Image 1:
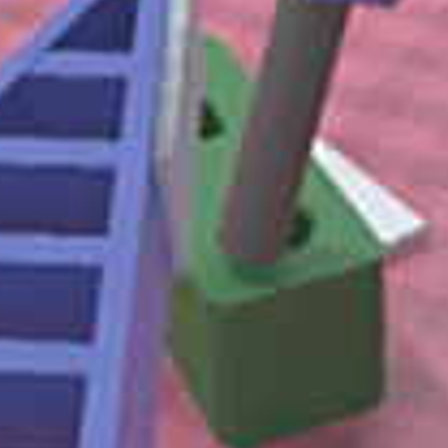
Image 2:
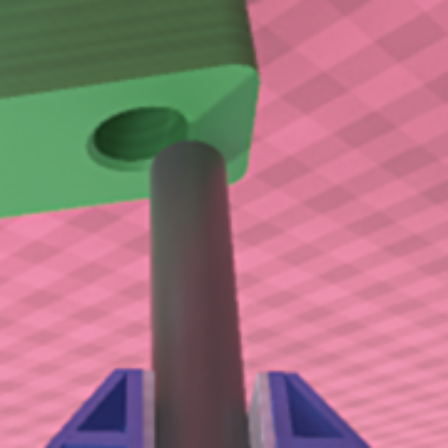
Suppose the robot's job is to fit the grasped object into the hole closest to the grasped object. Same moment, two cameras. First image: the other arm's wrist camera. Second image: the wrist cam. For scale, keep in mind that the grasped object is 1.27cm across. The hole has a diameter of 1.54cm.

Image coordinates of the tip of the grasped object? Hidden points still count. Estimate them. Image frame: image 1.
(249, 245)

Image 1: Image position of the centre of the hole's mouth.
(271, 223)

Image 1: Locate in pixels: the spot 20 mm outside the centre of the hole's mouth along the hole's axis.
(266, 132)

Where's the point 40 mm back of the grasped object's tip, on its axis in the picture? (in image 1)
(305, 35)

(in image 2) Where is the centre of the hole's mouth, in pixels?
(141, 140)

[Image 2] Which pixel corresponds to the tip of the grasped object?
(187, 172)

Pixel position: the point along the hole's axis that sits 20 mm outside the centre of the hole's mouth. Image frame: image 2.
(156, 252)

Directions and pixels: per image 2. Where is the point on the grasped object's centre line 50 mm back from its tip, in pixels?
(198, 411)

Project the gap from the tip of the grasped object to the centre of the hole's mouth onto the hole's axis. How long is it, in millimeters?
2 mm

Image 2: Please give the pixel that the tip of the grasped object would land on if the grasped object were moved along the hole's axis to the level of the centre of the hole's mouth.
(185, 159)

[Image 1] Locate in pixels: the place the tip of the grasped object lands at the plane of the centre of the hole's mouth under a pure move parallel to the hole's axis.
(249, 256)

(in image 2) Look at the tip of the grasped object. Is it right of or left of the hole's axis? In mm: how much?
Right, 7 mm

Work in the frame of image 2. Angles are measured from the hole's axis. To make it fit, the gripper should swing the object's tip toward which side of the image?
Left

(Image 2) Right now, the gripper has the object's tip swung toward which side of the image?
Right

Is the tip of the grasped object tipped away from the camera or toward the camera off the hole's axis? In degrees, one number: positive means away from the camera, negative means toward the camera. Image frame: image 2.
21

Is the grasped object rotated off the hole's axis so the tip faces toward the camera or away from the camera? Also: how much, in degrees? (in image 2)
Away, 21°

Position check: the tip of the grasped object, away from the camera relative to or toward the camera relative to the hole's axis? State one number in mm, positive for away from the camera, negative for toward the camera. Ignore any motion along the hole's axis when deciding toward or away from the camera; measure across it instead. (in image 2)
8

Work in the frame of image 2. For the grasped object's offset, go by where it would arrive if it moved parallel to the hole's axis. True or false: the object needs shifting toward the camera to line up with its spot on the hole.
True

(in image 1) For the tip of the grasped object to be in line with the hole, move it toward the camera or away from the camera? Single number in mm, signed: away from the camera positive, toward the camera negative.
9

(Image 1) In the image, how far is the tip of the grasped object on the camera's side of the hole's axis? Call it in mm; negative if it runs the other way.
9
